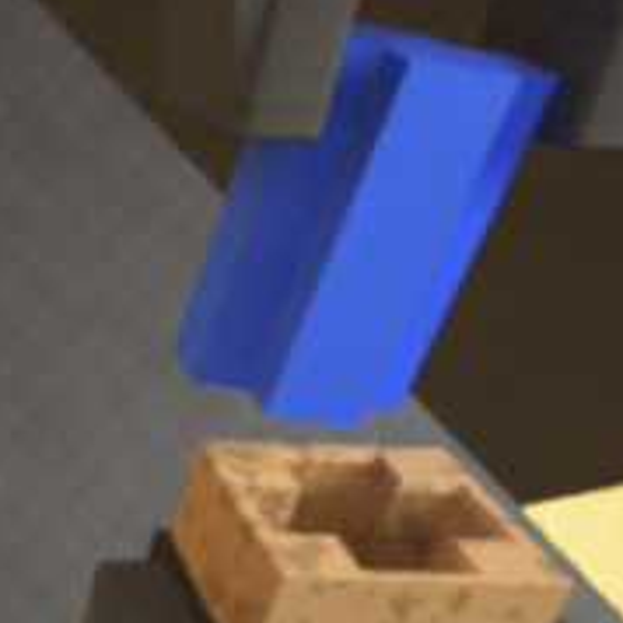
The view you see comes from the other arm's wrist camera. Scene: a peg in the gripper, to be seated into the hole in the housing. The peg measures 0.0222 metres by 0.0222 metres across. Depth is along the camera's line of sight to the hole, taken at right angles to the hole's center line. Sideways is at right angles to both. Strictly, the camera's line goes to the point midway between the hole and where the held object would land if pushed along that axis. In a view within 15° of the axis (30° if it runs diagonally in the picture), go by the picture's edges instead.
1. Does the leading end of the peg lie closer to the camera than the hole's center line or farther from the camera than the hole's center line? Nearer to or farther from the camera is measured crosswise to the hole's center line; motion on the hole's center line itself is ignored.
farther

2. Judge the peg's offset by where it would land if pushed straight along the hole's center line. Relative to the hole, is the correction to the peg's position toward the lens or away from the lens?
Toward the lens

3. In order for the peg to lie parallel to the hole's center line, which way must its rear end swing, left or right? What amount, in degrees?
4° left

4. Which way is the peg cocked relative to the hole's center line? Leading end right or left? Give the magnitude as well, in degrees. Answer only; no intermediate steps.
4° left

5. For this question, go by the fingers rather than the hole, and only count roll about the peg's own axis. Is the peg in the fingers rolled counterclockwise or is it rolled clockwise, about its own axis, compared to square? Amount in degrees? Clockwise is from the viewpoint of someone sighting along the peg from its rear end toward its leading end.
7° clockwise

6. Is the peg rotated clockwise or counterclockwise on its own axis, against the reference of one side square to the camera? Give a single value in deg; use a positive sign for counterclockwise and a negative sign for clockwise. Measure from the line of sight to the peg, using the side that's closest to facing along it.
23

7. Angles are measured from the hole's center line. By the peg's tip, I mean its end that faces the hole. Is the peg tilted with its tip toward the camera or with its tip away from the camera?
It's tilted 3° with its tip toward the camera.

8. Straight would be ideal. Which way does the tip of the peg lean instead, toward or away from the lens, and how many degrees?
Toward the lens, 3°

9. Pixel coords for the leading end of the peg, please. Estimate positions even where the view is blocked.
(281, 379)

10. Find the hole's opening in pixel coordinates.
(370, 507)

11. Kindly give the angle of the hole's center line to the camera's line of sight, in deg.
65

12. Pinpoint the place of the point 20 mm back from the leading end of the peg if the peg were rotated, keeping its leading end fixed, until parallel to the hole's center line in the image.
(344, 188)
